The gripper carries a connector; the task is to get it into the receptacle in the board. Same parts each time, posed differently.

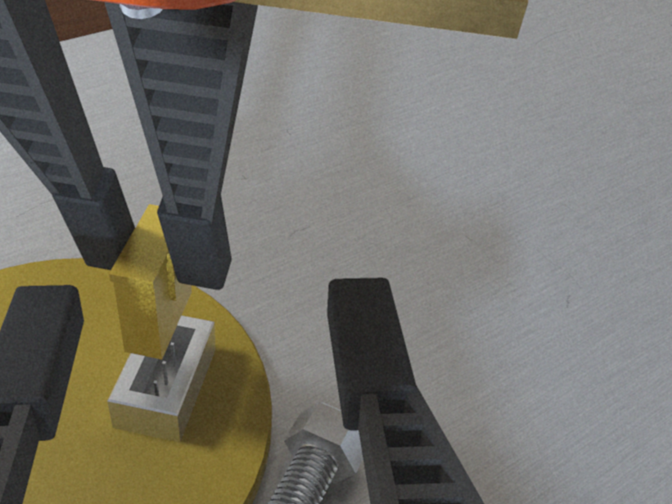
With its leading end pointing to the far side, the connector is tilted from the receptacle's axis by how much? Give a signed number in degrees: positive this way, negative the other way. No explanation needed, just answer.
0
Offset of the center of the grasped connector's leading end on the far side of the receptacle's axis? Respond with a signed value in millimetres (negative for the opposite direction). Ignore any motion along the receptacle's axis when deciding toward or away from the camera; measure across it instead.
-0.1
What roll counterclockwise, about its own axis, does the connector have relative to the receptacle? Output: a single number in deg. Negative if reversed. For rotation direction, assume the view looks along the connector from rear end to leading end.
0
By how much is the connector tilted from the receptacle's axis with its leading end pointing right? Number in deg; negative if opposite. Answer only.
0
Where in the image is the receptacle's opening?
(163, 358)
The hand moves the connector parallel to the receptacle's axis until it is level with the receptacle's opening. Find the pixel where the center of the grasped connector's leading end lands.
(163, 358)

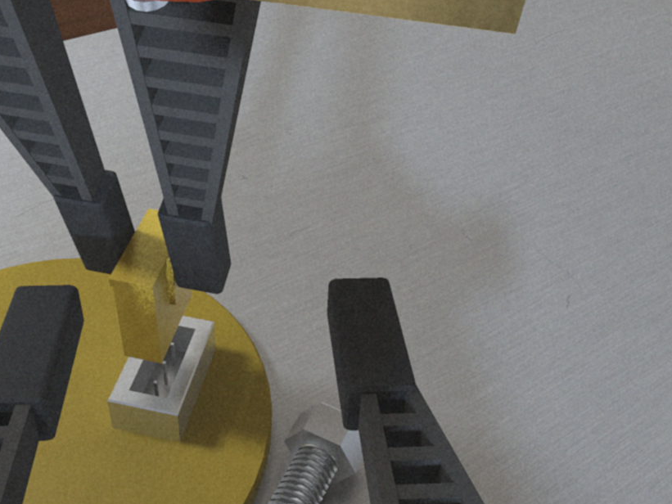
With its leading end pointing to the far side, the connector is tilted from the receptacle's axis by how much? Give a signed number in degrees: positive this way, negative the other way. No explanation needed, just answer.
0
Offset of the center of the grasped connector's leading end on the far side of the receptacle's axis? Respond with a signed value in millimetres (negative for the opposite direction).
-0.3
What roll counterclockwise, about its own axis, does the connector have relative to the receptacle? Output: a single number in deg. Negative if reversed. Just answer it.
0
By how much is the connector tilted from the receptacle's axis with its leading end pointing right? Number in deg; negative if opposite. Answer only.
0
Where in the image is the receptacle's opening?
(163, 358)
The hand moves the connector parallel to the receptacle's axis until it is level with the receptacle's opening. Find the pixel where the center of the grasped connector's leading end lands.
(163, 359)

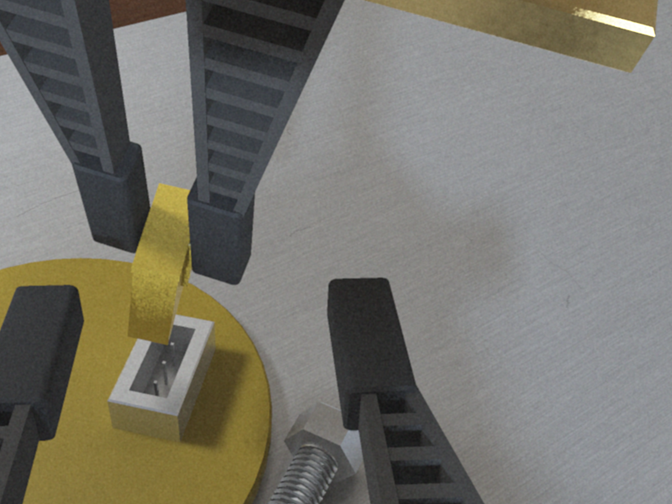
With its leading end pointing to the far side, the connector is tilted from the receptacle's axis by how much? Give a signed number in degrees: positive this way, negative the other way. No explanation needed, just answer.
+8
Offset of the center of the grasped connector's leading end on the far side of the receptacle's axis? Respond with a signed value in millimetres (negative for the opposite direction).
-2.0
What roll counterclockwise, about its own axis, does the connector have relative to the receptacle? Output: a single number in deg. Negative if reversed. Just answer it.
+7
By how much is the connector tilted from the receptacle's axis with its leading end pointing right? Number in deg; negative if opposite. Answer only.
-8
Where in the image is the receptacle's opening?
(163, 358)
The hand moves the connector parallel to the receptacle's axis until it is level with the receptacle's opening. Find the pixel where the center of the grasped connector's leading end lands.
(165, 364)

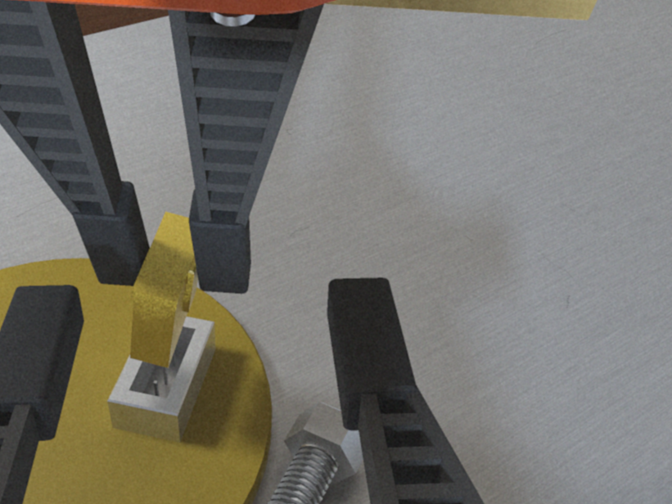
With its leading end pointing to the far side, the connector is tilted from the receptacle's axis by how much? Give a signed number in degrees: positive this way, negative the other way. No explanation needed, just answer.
+7
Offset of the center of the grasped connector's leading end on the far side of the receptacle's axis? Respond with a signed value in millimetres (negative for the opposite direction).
-1.7
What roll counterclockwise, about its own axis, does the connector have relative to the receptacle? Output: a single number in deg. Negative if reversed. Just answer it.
+3
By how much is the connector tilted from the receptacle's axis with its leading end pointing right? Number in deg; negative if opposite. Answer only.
-7
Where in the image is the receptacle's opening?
(163, 358)
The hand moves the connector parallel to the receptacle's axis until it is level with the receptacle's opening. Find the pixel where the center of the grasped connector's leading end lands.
(167, 363)

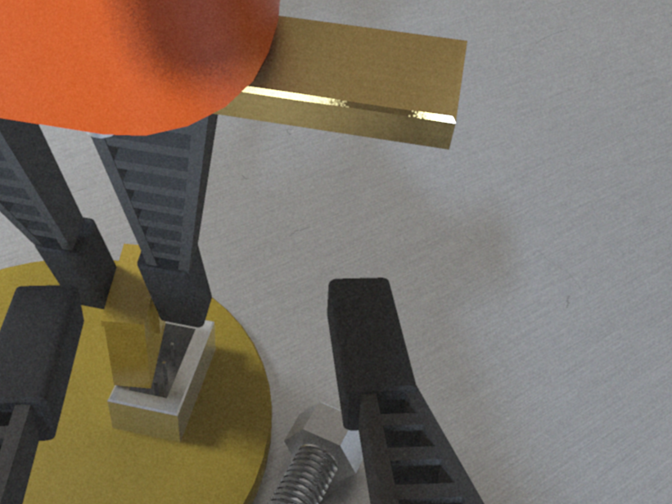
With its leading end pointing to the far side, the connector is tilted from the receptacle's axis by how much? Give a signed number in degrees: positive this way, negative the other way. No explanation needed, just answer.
+4
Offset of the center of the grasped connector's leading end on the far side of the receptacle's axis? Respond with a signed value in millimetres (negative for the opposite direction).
+2.7
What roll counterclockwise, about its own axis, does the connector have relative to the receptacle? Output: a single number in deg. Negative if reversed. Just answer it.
+9
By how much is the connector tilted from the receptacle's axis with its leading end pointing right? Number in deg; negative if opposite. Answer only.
-1
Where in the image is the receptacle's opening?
(163, 358)
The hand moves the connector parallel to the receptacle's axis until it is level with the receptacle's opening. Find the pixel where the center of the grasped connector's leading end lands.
(141, 352)

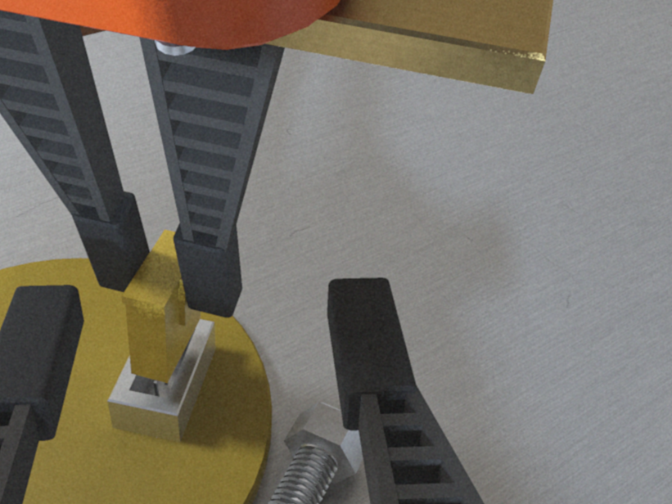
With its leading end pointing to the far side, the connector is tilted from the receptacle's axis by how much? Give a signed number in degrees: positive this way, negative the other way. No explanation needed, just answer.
-2
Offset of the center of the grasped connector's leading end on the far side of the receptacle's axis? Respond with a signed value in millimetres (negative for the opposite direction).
-2.5
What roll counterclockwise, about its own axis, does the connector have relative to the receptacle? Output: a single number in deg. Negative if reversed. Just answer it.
-3
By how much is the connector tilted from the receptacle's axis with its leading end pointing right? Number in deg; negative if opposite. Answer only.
-3
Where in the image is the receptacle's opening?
(163, 358)
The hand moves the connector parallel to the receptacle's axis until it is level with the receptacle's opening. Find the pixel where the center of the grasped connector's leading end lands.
(169, 365)

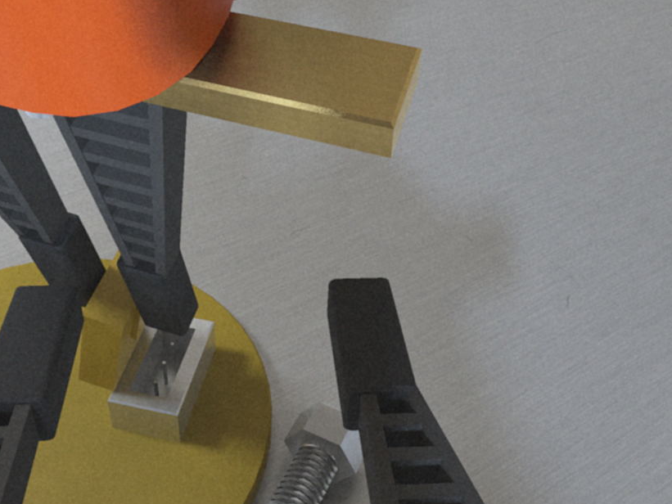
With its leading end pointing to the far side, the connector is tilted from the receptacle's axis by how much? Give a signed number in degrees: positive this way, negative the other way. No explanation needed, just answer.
+6
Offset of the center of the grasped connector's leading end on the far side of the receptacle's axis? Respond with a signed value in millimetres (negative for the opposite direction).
+3.8
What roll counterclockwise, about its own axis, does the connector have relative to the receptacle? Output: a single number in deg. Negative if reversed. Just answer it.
0
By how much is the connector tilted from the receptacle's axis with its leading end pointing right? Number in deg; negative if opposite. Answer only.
-10
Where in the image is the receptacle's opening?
(163, 358)
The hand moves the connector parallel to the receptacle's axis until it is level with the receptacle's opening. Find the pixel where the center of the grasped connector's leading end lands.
(113, 354)
